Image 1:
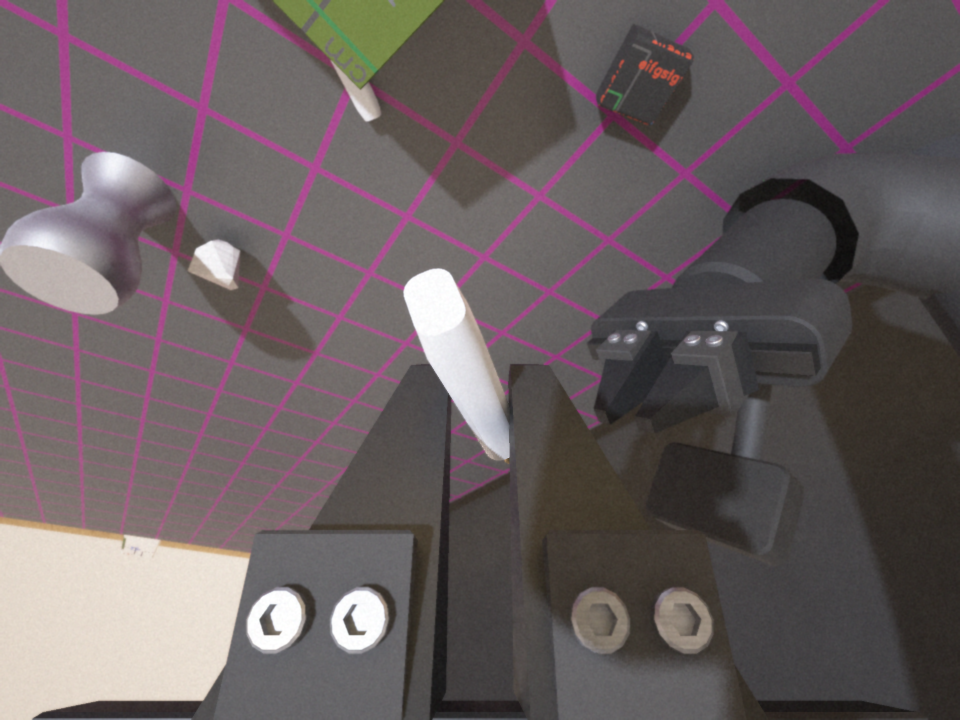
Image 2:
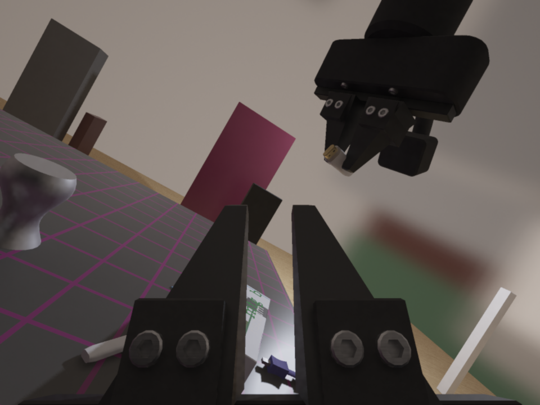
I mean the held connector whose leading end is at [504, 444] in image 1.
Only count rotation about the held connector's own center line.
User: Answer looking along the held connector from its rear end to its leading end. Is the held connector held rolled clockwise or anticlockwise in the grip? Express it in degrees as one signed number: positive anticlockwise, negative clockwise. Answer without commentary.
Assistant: 19.8
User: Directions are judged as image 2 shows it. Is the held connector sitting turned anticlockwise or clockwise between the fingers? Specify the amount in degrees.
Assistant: clockwise, 19.8°
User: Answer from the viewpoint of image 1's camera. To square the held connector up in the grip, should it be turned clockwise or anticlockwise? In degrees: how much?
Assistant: clockwise, 19.8°
